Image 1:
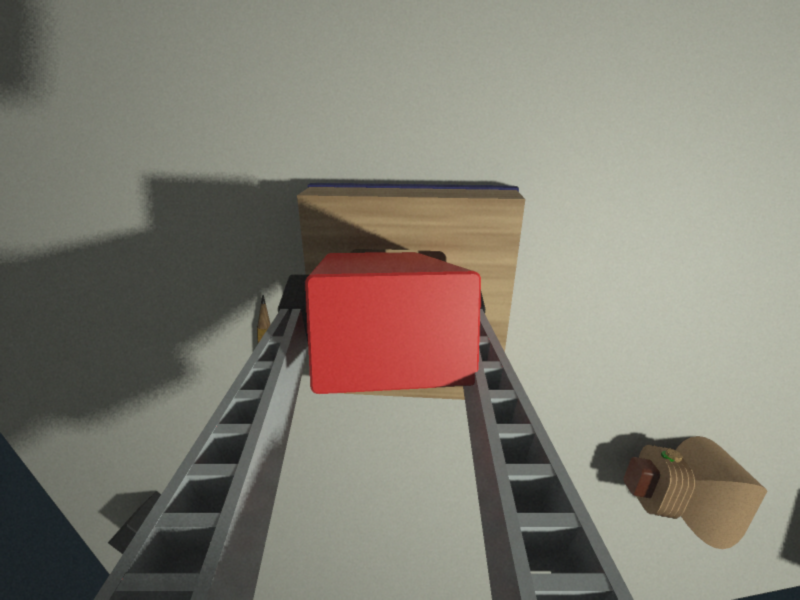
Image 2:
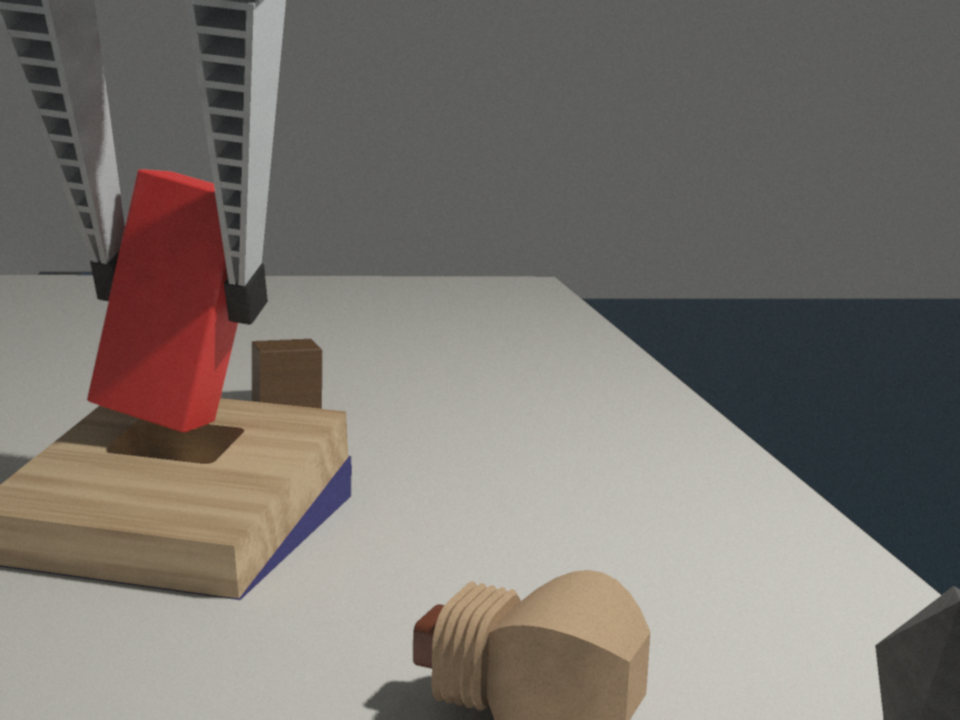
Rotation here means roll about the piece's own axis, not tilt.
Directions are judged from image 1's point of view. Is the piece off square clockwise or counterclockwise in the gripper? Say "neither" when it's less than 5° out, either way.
neither
